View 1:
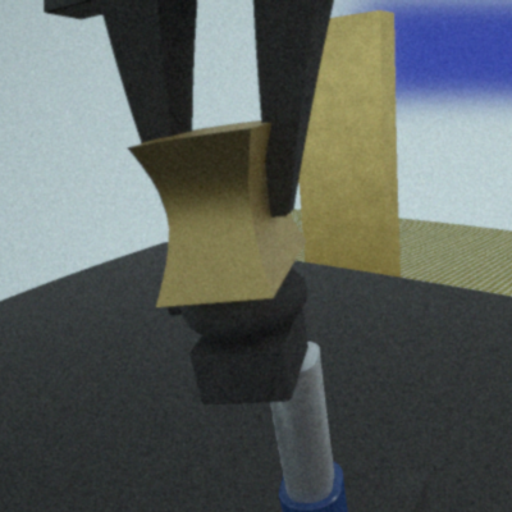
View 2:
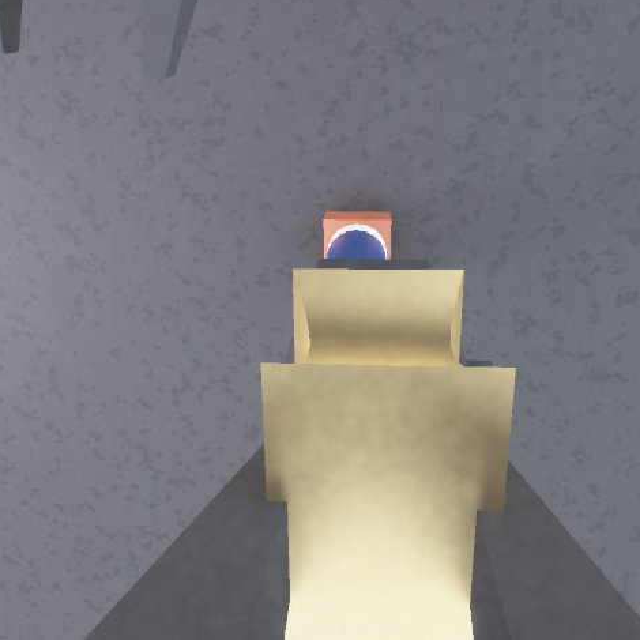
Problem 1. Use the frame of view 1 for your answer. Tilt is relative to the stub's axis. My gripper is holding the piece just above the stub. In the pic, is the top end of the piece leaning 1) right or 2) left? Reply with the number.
2
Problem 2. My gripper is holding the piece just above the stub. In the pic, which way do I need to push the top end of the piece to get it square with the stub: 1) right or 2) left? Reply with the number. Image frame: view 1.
1
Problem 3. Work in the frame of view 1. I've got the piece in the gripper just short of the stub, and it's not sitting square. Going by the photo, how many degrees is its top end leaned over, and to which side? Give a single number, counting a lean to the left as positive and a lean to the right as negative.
2°
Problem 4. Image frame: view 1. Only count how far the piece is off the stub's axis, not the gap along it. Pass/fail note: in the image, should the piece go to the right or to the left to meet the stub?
To the right
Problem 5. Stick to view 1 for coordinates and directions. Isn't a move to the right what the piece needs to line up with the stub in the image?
Yes
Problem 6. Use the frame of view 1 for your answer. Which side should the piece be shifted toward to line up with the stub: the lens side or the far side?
the far side
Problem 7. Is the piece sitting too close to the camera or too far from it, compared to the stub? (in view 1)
Too close
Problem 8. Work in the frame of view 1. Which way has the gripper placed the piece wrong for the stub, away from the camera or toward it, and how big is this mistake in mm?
Toward the camera, 15 mm.
